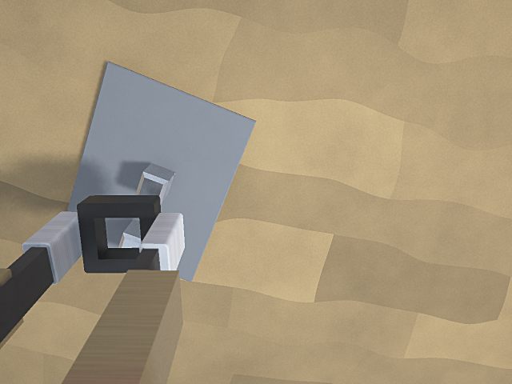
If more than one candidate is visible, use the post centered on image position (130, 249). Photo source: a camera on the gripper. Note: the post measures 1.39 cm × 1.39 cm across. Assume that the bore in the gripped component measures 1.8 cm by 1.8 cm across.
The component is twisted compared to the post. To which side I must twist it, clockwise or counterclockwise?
Clockwise
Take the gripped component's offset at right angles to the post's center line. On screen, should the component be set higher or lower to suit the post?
lower
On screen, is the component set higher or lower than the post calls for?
higher
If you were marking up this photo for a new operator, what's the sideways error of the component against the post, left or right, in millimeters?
Right, 10.6 mm
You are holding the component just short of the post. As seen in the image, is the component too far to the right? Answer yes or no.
Yes
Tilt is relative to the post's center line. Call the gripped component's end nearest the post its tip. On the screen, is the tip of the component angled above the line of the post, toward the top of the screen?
No
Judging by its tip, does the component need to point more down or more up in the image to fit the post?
up
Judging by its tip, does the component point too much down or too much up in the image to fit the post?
down
